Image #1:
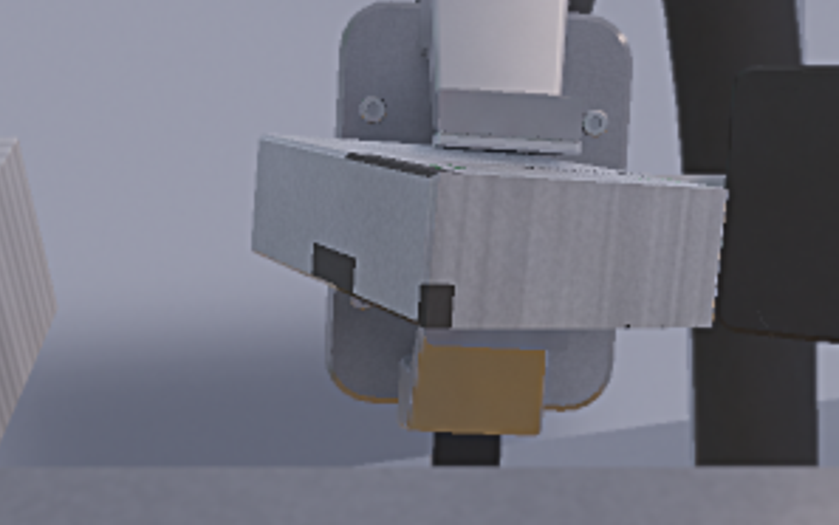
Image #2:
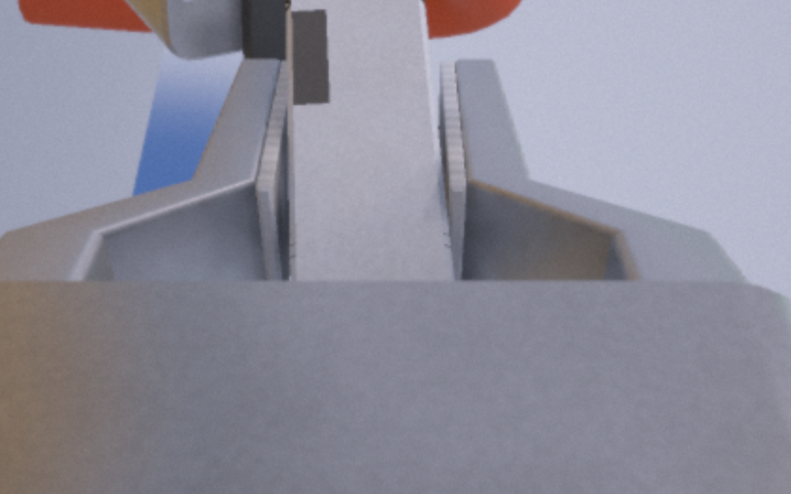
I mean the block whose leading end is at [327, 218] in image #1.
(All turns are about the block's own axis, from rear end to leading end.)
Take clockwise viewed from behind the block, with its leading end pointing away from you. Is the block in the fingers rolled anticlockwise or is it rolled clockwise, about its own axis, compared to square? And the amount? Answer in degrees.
anticlockwise, 4 deg
